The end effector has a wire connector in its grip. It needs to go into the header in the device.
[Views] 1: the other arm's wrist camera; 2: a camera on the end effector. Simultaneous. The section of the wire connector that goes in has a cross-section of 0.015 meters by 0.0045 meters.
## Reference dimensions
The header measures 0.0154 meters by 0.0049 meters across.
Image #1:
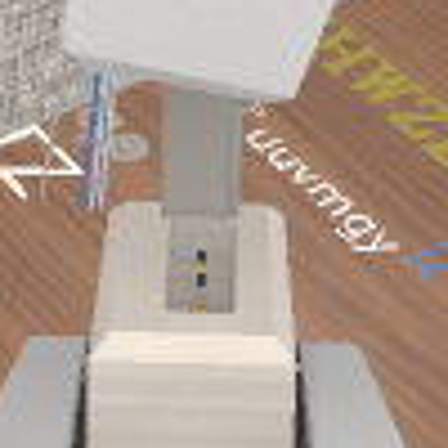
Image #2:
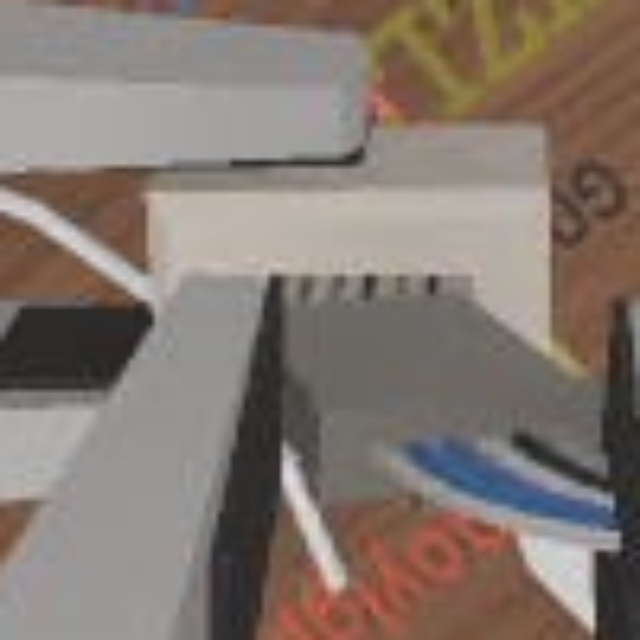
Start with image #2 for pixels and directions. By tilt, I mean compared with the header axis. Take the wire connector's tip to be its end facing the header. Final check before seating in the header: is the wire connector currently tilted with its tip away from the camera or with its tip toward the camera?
It is tilted with its tip 5° away from the camera.
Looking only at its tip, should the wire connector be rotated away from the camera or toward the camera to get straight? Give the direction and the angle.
Toward the camera, 5°
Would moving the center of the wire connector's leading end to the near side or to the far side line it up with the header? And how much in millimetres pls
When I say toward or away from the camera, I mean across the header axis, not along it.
0.0 mm
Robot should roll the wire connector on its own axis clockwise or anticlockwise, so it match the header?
anticlockwise
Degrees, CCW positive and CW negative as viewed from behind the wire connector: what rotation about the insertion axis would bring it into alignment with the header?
5°
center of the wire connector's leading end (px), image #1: (202, 217)
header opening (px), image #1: (201, 263)
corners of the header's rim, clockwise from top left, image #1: (170, 218), (234, 220), (236, 313), (164, 311)
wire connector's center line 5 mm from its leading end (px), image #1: (203, 147)
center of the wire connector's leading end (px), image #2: (346, 335)
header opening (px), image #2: (348, 314)
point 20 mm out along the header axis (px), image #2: (324, 444)
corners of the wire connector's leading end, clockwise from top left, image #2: (226, 307), (464, 290), (460, 361), (223, 381)
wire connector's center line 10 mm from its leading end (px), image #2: (408, 391)
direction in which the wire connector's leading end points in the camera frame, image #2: [-0.36, -0.23, 0.90]
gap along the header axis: 3.6 mm
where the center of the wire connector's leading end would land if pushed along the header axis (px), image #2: (349, 314)
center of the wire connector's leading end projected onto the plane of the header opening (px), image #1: (201, 262)
